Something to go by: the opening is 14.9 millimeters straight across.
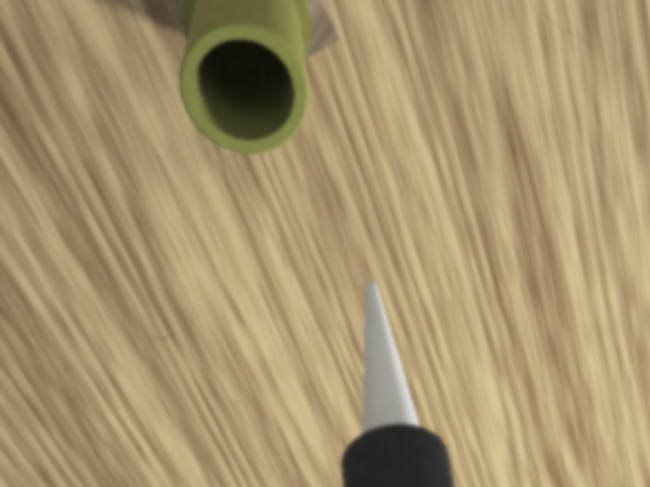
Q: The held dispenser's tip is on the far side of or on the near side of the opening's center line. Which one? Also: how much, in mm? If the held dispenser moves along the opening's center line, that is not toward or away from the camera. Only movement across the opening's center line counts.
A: 32.6 mm to the far side
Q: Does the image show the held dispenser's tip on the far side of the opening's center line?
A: yes
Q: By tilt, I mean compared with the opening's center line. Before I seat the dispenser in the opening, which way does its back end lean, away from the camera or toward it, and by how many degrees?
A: Away from the camera, by 10.8 degrees.
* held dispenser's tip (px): (371, 285)
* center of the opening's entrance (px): (245, 91)
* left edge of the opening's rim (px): (195, 93)
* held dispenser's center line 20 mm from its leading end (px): (381, 360)
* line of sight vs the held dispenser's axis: 36.3°
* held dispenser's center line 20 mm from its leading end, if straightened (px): (382, 340)
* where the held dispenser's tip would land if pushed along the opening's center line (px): (369, 279)
